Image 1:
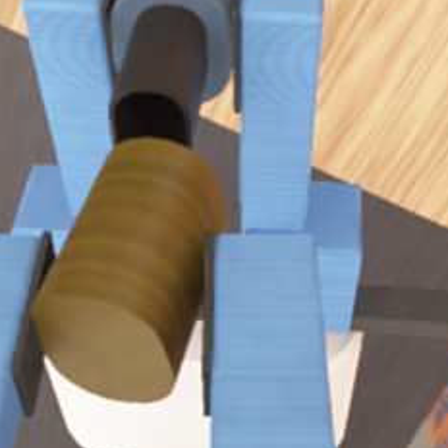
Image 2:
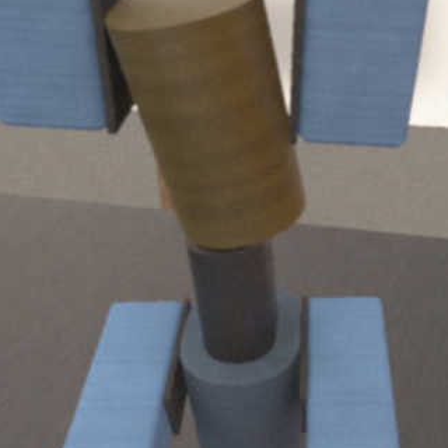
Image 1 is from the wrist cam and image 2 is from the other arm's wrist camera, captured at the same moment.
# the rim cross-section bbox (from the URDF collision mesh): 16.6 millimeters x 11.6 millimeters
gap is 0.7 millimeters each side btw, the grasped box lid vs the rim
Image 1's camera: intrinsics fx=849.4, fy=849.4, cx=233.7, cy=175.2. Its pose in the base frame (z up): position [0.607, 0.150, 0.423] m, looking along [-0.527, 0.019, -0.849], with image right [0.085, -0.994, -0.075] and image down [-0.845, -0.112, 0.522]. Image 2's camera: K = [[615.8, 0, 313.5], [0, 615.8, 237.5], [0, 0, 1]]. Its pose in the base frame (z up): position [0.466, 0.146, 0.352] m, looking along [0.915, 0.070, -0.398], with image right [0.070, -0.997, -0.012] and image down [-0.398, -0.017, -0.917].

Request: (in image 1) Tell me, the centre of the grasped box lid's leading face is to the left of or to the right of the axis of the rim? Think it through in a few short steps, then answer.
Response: Leading end at [167, 194], rim at [150, 132]
Gap along the axis ≈ 6.9 mm
Pushed straight on, it lands at [174, 162]
Its miss has a component of 29.5 px right
Scale that way ≈ 7.03 px/mm
Offset = 29.5 / 7.03 = 4.2 mm
=> Right

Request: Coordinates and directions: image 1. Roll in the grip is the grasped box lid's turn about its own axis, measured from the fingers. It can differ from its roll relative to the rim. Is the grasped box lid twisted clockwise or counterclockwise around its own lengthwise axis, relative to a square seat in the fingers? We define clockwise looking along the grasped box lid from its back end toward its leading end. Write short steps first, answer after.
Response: Across its leading end, its midline runs from [113, 192] to [223, 197]
Square in the fingers, that would run from [111, 185] to [224, 204]
So it's rolled about 10° counterclockwise
=> Counterclockwise

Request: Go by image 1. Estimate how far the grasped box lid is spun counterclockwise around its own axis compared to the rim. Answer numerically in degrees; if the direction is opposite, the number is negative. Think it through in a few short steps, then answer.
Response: Across its leading end, its midline runs from [113, 192] to [223, 197]
Matched to the rim, that would run from [111, 185] to [224, 204]
So it's rolled about 10° counterclockwise
=> 10

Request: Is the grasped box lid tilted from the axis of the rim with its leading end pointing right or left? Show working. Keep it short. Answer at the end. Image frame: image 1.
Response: Leading end at [167, 194]
20 mm back along its center line: [120, 309]
If it were straight, that would be at [142, 309]
The difference has a component of 21.4 px left
At about 8.21 px/mm, that's 21.4 / 8.21 = 2.6 mm
Its back end leans asin(2.6 / 20) = 7° that way, so its leading end points right
=> Right

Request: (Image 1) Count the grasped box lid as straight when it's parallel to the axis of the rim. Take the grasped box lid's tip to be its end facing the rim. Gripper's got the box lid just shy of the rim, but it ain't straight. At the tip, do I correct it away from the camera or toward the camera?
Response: Away

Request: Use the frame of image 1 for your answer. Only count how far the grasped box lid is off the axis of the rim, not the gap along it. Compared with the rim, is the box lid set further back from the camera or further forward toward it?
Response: Further back

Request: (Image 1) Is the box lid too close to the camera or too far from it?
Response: Too far
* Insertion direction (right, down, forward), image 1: [0.09, -0.68, 0.73]
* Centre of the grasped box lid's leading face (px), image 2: [242, 200]
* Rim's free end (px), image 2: [228, 222]
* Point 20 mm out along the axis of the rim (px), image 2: [212, 90]
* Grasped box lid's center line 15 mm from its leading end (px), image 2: [212, 95]
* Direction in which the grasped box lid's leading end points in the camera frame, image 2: [0.17, 0.79, 0.59]
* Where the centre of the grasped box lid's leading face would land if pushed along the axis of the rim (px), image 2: [246, 242]

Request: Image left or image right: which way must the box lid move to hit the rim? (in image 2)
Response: Image left

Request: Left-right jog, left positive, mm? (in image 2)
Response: 2.2 mm
